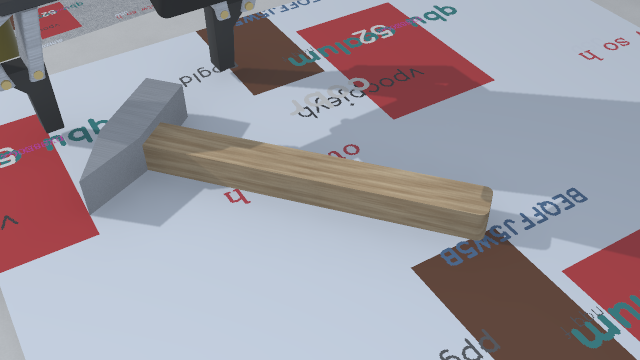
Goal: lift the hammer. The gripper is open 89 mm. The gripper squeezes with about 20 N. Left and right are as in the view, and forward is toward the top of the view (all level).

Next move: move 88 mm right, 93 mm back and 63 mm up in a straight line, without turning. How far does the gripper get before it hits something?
All the way
